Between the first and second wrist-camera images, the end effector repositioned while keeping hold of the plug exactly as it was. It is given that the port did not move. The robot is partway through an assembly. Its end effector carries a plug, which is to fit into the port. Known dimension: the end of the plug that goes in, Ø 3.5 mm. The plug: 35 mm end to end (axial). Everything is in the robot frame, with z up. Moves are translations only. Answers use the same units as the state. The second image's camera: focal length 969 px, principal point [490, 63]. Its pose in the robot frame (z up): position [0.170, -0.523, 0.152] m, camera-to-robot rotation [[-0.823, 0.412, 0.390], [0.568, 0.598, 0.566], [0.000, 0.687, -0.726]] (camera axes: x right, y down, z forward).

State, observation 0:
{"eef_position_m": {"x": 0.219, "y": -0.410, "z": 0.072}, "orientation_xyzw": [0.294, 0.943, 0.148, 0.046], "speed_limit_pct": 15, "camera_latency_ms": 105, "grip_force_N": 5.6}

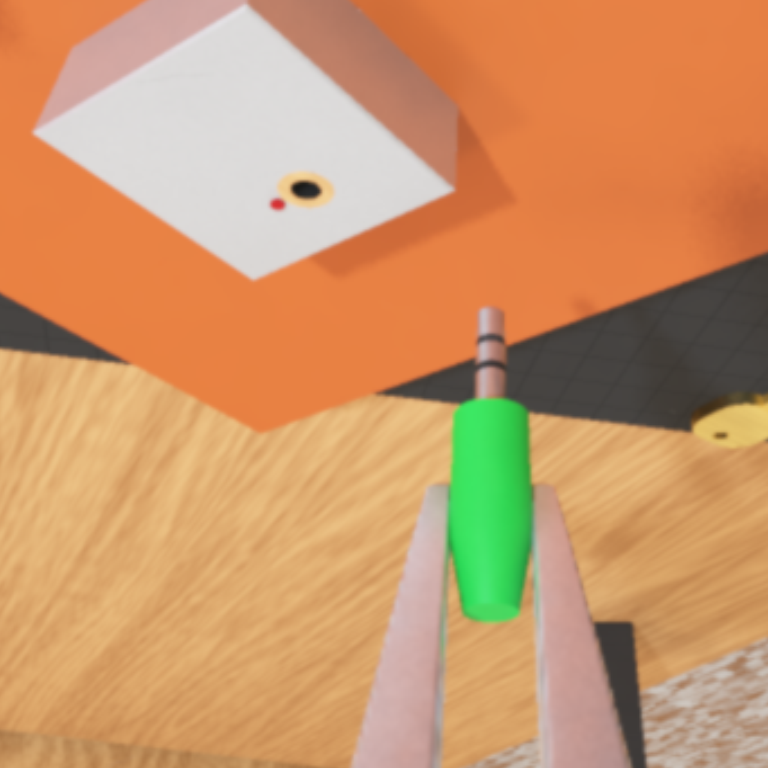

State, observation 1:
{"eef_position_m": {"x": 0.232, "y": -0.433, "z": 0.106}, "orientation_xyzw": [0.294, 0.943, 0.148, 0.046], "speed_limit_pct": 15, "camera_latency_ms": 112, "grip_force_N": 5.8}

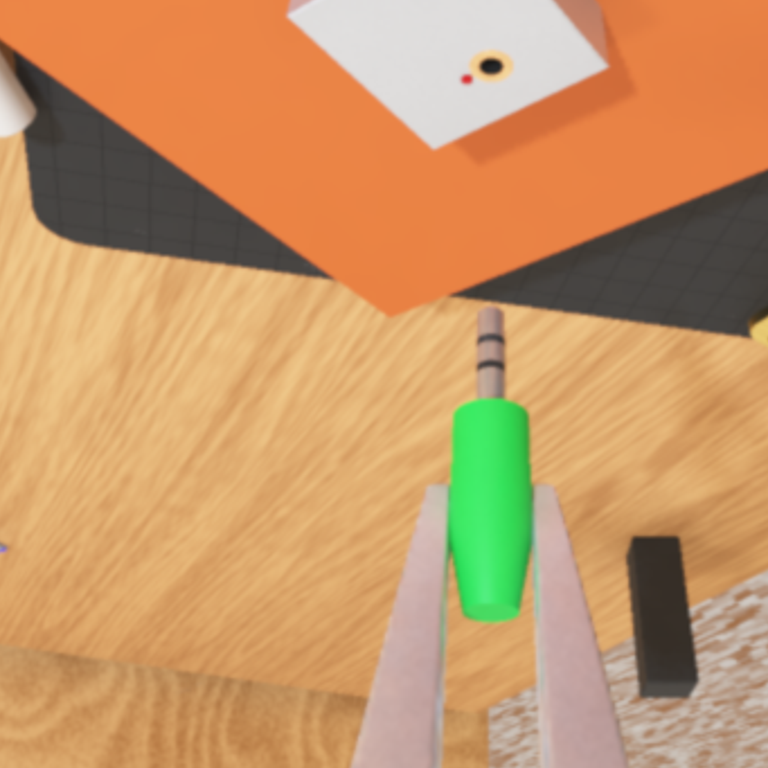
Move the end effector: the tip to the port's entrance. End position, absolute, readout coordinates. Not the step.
{"x": 0.232, "y": -0.433, "z": 0.061}
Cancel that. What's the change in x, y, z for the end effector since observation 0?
{"x": 0.013, "y": -0.023, "z": 0.034}
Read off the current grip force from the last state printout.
5.8 N
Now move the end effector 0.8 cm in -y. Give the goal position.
{"x": 0.232, "y": -0.441, "z": 0.106}
